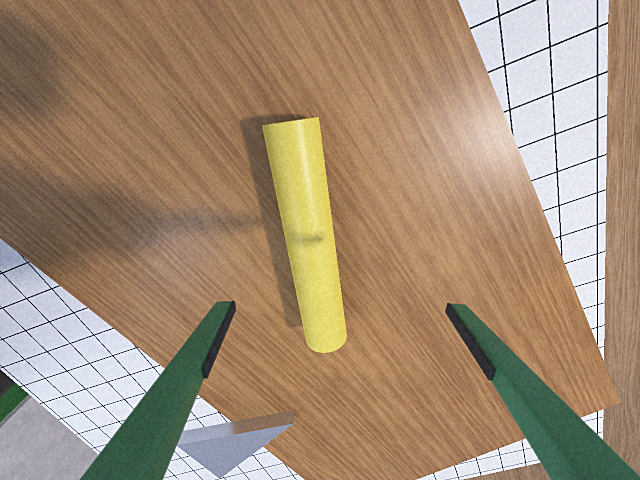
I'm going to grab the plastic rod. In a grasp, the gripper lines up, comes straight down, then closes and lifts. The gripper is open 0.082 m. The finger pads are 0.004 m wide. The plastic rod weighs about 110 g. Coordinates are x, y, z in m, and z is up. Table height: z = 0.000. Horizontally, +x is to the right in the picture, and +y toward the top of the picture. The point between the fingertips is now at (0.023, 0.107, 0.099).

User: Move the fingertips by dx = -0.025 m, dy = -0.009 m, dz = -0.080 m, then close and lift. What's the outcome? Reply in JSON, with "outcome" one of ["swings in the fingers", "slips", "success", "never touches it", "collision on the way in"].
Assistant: {"outcome": "success"}

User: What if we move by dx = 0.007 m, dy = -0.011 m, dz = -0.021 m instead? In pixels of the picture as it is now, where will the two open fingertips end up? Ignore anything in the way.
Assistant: (265, 297) and (438, 299)

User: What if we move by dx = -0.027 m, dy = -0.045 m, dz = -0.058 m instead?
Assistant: (226, 308) and (354, 309)

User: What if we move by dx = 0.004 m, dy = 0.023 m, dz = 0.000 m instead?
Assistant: (239, 250) and (468, 253)

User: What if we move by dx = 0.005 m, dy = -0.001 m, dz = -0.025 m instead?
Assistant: (260, 274) and (433, 276)

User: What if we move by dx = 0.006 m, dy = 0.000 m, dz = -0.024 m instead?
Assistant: (262, 273) and (436, 275)

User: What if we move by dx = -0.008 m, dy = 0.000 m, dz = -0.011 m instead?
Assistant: (223, 288) and (416, 291)
